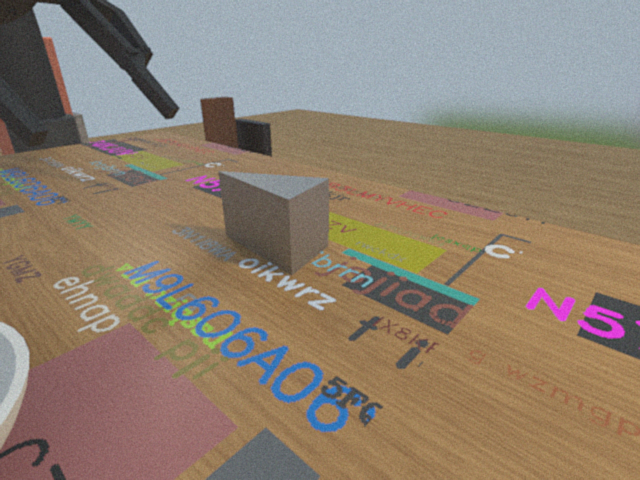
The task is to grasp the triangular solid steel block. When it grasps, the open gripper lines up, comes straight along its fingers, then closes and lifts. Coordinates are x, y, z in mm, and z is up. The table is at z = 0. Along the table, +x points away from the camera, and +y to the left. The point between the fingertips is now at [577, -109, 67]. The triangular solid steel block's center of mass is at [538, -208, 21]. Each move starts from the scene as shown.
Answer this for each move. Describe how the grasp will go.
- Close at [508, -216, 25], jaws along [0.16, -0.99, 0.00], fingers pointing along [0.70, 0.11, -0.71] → It slips out as the fingers close.
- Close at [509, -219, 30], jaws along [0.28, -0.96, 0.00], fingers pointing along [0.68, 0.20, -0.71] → It slips out as the fingers close.
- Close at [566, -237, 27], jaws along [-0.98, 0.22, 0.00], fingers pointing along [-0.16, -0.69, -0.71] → A finger hits the triangular solid steel block on the way in.
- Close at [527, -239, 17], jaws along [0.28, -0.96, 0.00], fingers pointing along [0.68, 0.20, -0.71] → It slips out as the fingers close.
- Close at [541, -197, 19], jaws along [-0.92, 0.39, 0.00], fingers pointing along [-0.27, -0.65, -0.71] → It's held firmly, and lifts cleanly.
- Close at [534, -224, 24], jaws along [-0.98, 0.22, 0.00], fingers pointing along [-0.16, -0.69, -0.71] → It's held firmly, and lifts cleanly.
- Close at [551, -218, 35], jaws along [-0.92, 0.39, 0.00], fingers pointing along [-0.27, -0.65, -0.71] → It's held firmly, and lifts cleanly.
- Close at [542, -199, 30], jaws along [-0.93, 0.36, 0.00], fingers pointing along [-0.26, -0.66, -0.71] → It's held firmly, and lifts cleanly.
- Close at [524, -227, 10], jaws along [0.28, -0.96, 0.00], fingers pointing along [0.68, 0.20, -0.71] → It slips out as the fingers close.
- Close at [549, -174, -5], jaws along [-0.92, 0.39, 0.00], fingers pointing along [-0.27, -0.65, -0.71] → A finger hits the table on the way in.
